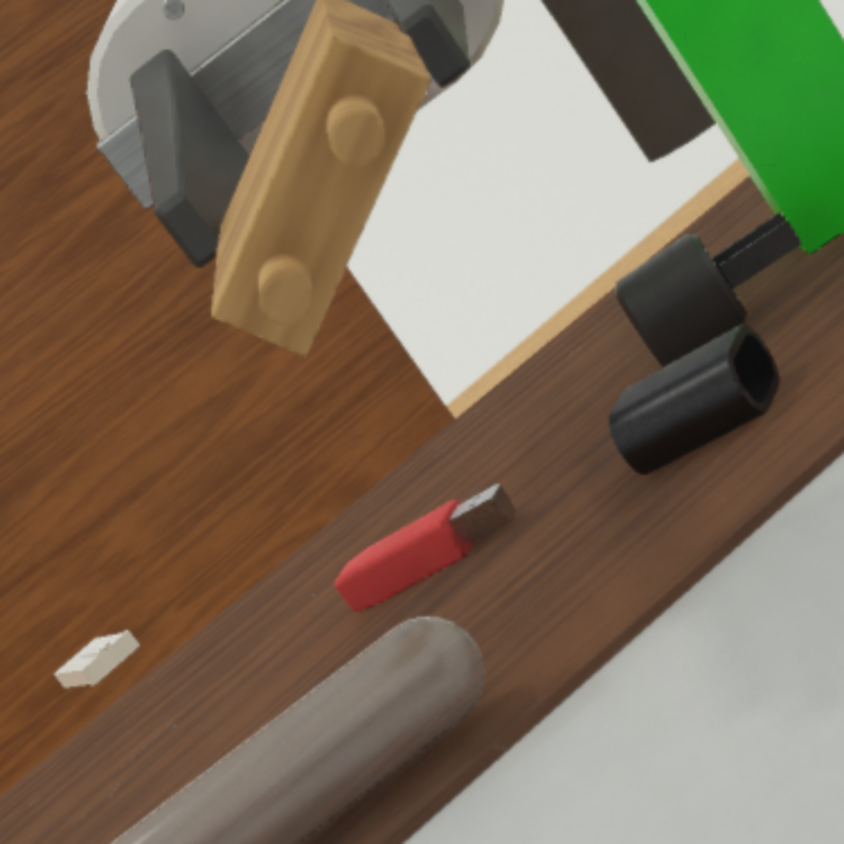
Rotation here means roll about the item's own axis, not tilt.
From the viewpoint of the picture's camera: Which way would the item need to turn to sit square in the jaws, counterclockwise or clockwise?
clockwise
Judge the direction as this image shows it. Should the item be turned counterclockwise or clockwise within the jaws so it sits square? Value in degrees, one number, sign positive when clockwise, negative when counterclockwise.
30
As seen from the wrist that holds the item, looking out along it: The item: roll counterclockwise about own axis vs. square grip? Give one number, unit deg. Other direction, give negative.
-30
